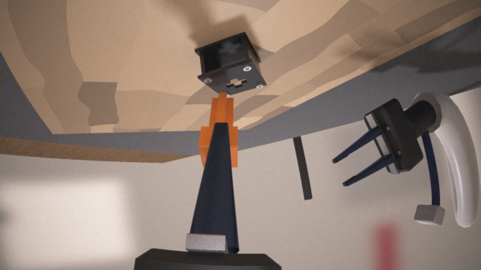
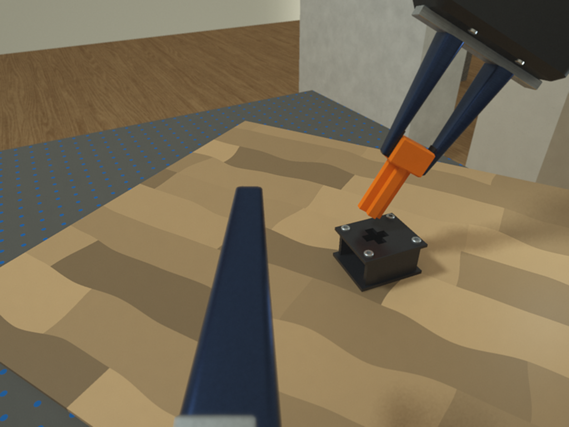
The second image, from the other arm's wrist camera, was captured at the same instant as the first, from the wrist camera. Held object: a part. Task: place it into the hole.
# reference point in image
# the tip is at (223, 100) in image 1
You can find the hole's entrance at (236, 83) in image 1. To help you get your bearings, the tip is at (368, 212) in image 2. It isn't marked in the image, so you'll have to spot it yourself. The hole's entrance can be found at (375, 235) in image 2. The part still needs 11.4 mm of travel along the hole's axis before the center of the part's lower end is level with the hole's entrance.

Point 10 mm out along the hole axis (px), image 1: (238, 94)
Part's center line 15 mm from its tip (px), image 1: (222, 113)
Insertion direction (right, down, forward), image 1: [-0.17, -0.96, 0.20]
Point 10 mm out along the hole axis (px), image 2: (377, 224)
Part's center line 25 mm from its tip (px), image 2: (388, 182)
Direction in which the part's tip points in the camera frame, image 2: [-0.47, 0.82, 0.34]
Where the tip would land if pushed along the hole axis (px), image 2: (366, 225)
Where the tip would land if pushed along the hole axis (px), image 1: (221, 87)
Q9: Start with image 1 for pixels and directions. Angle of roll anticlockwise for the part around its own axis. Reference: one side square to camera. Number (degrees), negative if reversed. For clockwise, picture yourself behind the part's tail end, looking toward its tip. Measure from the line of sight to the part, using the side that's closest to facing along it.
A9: +5.8
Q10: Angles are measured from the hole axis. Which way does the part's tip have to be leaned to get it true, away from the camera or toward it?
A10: Toward
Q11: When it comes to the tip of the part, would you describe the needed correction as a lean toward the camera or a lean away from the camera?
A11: Toward
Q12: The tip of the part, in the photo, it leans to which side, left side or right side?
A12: right
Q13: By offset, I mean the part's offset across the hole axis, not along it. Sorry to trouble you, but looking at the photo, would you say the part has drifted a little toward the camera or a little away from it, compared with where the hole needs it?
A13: away
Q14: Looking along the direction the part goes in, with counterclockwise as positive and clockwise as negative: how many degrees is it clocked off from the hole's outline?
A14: -21.6°
